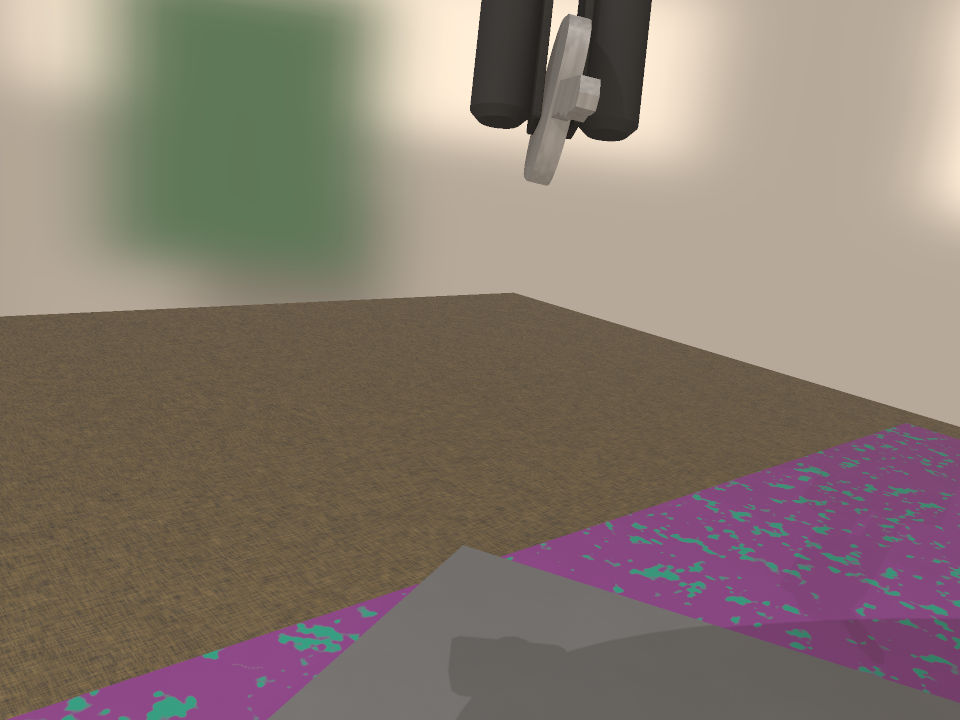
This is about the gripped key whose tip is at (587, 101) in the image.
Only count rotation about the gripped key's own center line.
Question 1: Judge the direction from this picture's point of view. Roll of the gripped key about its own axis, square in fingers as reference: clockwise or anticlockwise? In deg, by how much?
Clockwise, 7°

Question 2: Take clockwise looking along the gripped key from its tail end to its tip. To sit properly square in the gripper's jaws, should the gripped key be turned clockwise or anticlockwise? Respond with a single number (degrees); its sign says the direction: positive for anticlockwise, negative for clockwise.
-7
